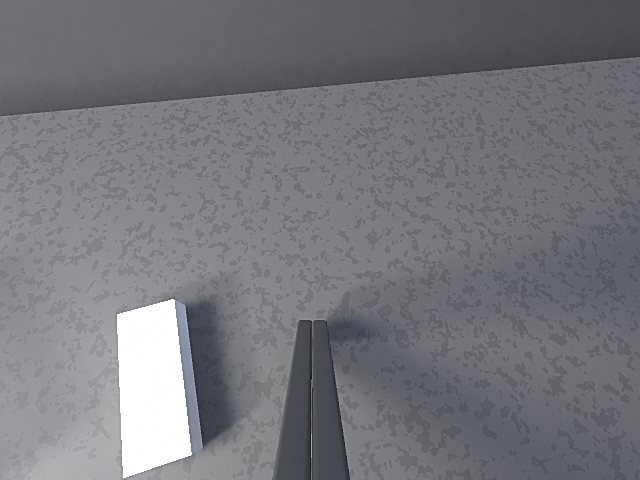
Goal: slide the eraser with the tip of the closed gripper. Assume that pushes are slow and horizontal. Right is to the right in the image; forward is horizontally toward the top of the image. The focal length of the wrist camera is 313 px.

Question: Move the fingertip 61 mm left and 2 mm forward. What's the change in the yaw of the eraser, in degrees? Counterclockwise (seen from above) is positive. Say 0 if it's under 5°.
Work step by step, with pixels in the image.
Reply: The push goes from [312, 332] to [159, 327].
In the image, it goes mostly left.
The center of mass is at [158, 379].
The push's line passes above the center of mass.
Pushing left, above the center of mass, turns it counterclockwise.
Answer: 30

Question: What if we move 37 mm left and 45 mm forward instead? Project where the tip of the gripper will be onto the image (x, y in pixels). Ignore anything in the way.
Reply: [233, 231]

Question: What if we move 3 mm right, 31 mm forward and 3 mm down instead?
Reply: [320, 262]

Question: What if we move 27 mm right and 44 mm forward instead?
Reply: [372, 234]
